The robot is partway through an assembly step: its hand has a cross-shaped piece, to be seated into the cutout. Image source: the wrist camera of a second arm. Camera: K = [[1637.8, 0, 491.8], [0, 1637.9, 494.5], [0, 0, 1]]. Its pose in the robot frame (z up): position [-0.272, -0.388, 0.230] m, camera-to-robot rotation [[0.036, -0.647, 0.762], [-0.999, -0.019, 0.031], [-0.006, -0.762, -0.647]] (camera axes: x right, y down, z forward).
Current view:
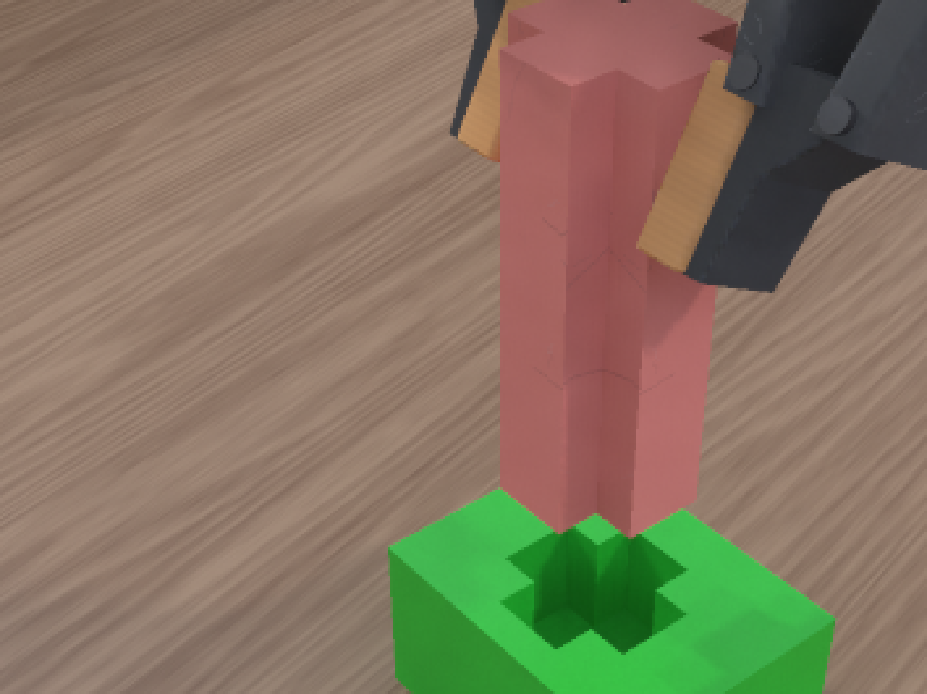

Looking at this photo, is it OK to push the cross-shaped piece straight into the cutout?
Yes. It's lined up and straight, so slide it straight in.

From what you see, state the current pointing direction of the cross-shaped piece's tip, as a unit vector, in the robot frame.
[0.00, 0.00, -1.00]

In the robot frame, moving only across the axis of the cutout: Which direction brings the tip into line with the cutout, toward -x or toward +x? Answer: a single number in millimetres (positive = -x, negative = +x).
0.0

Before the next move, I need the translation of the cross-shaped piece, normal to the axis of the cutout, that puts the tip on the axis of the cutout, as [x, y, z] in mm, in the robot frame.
[0.0, -0.1, 0.0]

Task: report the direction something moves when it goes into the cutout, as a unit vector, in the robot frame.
[0.00, 0.00, -1.00]

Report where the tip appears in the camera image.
(599, 472)

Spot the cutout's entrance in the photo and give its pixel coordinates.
(594, 585)

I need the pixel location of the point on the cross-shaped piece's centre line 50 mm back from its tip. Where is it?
(612, 204)

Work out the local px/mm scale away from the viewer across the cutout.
4.0

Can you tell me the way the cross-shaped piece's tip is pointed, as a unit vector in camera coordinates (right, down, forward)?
[0.01, 0.76, 0.65]

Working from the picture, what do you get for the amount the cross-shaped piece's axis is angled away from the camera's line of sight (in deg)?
51°

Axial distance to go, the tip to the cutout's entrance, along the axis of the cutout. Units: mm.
25.4 mm

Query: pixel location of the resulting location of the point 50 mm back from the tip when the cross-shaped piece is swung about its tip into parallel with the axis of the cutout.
(612, 204)

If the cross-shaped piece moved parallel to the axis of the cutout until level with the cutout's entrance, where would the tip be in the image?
(594, 585)
